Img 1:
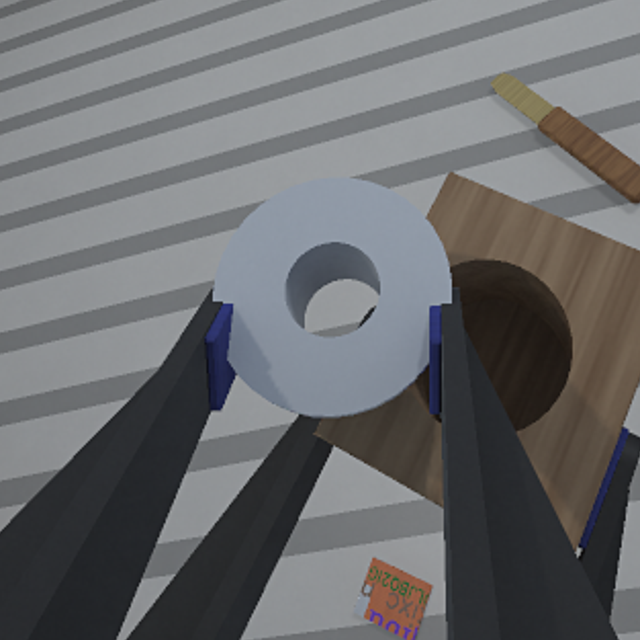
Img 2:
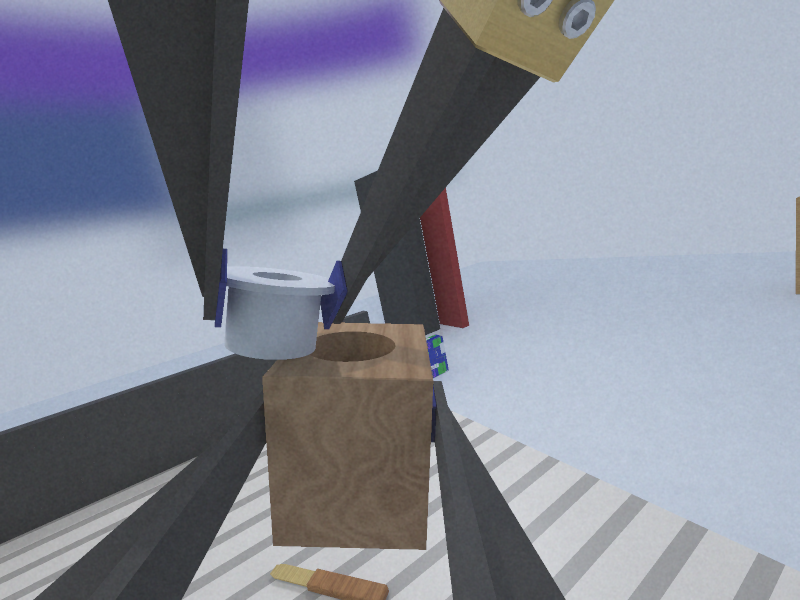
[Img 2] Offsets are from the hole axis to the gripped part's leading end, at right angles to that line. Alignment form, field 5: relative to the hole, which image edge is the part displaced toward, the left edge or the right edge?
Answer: Left edge
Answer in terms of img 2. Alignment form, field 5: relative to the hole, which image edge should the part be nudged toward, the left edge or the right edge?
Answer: Right edge
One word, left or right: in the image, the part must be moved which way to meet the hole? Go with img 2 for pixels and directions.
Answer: right
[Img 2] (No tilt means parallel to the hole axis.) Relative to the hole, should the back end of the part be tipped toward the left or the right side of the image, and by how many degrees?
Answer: Toward the left side, 8 degrees
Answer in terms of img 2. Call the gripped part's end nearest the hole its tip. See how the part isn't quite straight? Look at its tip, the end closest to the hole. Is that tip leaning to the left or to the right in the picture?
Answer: Left
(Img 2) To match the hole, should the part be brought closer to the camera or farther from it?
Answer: Farther
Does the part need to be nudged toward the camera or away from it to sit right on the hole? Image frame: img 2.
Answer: Away from it
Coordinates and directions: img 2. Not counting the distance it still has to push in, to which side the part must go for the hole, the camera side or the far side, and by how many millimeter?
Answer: To the far side, 1 mm.
